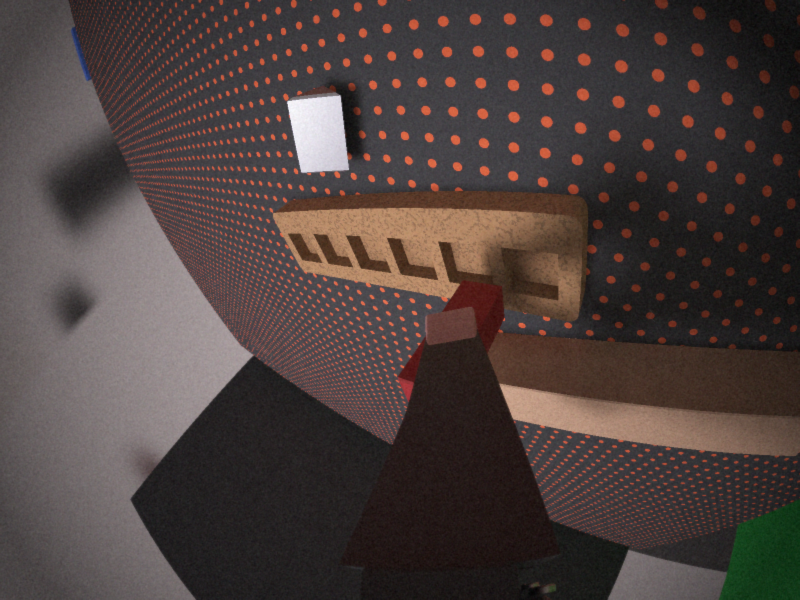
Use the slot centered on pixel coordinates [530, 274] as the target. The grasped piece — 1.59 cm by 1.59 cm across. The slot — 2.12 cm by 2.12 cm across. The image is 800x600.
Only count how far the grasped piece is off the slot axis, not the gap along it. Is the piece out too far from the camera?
Yes
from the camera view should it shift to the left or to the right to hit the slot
to the right
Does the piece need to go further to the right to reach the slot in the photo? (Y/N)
Y
